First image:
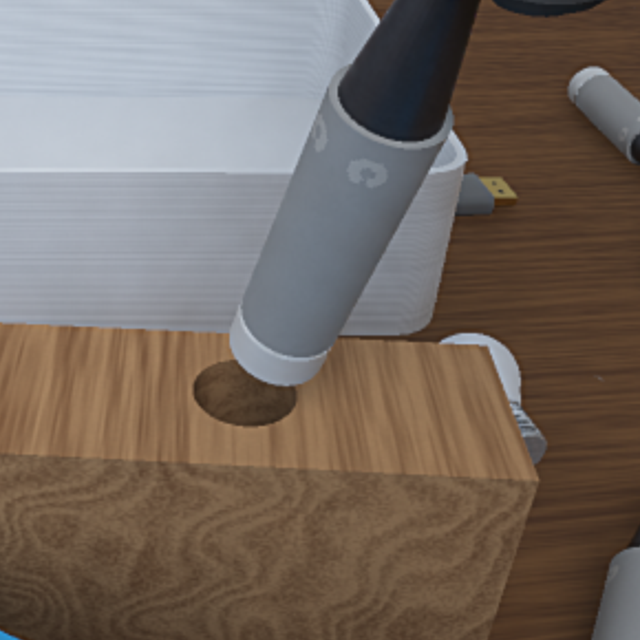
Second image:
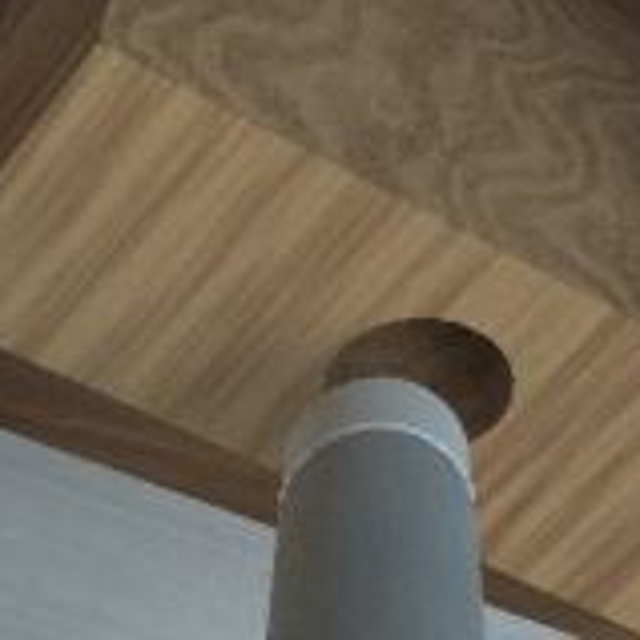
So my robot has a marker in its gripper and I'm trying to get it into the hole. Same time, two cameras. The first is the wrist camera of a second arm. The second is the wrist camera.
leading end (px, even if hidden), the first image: (275, 347)
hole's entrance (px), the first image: (244, 391)
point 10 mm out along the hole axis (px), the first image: (249, 346)
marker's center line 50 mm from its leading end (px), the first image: (379, 129)
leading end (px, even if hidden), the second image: (376, 458)
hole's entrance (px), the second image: (419, 387)
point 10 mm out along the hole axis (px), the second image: (419, 478)
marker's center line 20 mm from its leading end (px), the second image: (376, 607)
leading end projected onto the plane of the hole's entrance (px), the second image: (379, 371)
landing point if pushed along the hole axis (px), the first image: (270, 391)

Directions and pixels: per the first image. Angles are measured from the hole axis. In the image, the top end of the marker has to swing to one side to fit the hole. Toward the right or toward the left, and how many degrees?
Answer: Toward the left, 11°

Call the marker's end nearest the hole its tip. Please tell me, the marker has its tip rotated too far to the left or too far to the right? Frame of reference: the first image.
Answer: Too far to the left.

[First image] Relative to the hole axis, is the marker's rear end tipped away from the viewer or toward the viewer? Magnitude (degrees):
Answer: toward, 16 degrees

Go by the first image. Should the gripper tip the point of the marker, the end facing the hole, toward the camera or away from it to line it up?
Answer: Toward the camera

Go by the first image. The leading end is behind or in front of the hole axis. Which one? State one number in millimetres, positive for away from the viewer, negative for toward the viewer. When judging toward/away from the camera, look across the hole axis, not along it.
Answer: 0.8
